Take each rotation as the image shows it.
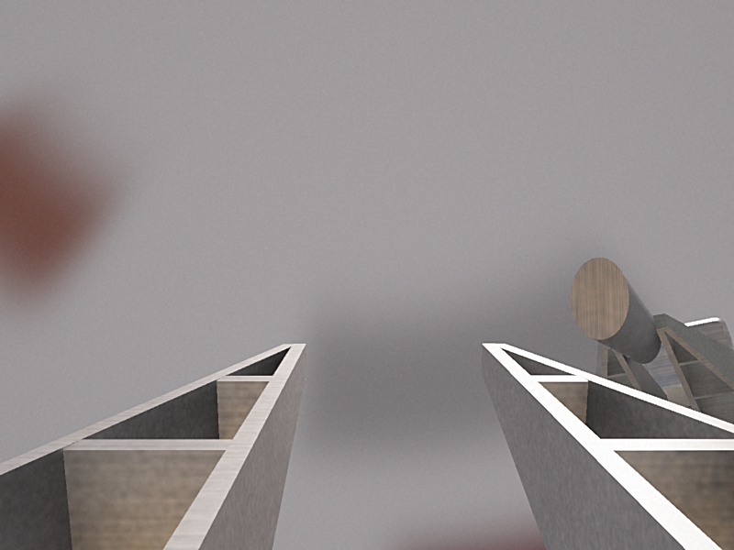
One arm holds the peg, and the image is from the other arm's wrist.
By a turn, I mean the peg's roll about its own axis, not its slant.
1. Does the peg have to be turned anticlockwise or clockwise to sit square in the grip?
anticlockwise
